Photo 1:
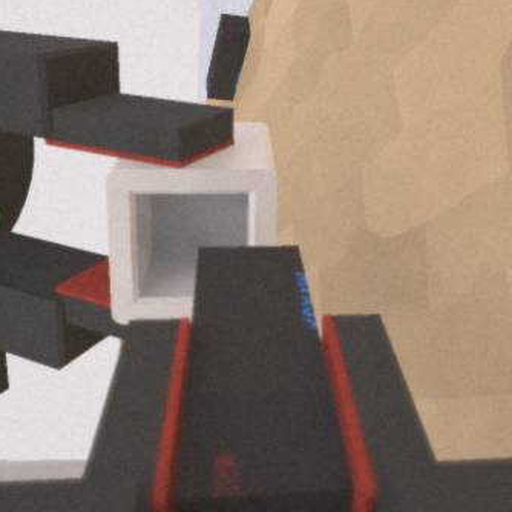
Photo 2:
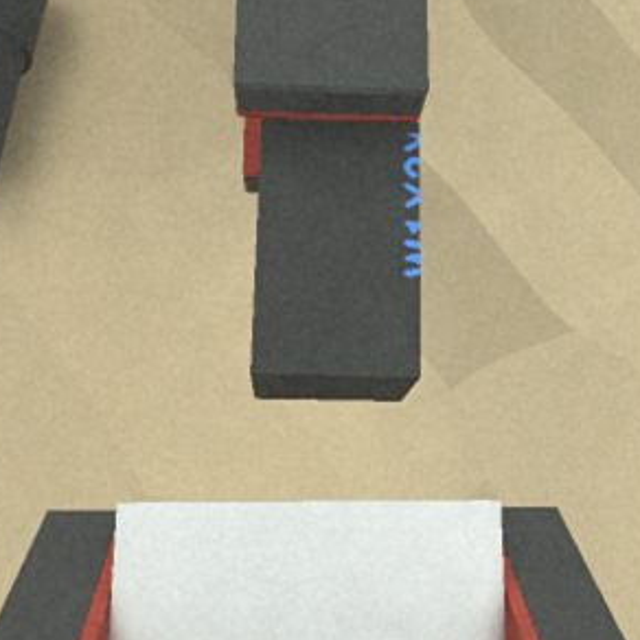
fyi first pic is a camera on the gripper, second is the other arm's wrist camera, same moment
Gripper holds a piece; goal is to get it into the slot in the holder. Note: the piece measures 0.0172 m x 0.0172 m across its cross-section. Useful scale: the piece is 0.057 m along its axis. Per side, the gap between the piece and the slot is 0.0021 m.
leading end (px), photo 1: (248, 291)
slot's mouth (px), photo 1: (193, 248)
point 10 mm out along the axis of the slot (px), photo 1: (189, 271)
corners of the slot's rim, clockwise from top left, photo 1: (134, 195), (249, 194), (249, 298), (138, 300)
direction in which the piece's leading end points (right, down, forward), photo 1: [-0.12, -0.28, 0.95]
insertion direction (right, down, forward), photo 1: [-0.10, -0.26, 0.96]
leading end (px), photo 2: (331, 389)
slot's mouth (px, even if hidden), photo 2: (307, 507)
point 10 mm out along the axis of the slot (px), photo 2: (309, 402)
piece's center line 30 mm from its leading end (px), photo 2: (337, 135)
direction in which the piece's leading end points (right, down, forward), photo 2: [0.00, 0.96, -0.29]
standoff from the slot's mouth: 13 mm
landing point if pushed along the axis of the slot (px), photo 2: (331, 509)
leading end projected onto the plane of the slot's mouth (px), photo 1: (247, 260)

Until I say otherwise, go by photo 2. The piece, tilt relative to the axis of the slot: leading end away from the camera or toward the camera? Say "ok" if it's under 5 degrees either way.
ok

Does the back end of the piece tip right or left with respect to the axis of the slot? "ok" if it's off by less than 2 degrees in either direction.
ok

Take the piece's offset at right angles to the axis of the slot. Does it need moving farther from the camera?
No.

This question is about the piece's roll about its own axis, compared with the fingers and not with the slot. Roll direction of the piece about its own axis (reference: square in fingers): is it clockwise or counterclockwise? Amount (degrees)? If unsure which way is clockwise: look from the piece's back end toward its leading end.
0 degrees

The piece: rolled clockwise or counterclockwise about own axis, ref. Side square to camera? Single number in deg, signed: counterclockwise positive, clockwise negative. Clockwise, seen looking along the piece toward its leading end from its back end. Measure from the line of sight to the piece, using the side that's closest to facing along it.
3
